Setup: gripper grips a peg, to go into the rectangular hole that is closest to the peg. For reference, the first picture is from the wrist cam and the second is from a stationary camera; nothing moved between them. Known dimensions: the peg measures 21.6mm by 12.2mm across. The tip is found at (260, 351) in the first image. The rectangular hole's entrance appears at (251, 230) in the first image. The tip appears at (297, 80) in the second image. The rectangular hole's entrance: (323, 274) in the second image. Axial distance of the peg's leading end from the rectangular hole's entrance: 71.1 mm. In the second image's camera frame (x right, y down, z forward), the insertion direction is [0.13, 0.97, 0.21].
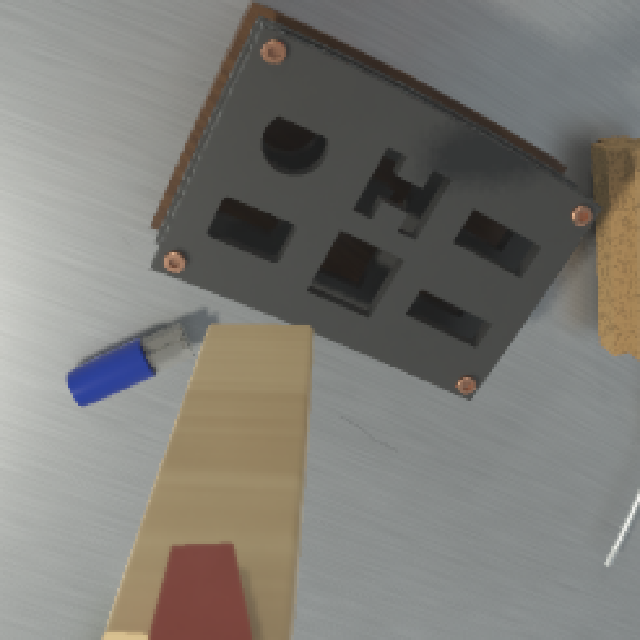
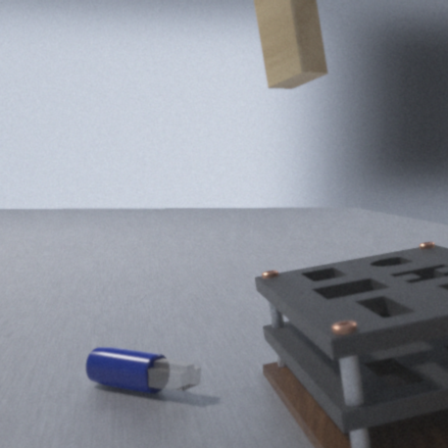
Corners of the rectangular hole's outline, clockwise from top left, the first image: (224, 194), (298, 226), (277, 265), (205, 235)
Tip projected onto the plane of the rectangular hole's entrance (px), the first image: (249, 226)
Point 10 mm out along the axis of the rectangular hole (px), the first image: (253, 243)
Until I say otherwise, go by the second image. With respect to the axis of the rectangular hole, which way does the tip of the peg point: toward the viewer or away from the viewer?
Toward
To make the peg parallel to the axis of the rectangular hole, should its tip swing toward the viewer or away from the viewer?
Away
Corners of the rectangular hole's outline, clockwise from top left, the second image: (299, 273), (332, 267), (349, 275), (314, 282)
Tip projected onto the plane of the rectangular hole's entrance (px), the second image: (325, 273)
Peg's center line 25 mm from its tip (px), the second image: (286, 10)
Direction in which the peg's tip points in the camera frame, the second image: [0.16, 0.99, 0.06]
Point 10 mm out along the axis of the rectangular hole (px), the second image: (320, 248)
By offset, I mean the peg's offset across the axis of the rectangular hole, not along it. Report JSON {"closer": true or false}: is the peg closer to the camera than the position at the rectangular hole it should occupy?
{"closer": false}
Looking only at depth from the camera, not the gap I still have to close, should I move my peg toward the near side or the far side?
Toward the near side.
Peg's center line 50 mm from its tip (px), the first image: (233, 490)
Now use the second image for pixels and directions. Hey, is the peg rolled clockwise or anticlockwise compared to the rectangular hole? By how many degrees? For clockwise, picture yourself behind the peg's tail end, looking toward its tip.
Anticlockwise, 26.4°
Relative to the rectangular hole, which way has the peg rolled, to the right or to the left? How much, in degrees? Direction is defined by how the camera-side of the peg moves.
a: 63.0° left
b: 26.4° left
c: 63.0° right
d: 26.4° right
d
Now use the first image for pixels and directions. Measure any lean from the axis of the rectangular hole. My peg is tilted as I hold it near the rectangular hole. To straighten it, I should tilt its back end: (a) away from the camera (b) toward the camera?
a
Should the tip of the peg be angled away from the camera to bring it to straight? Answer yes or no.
no
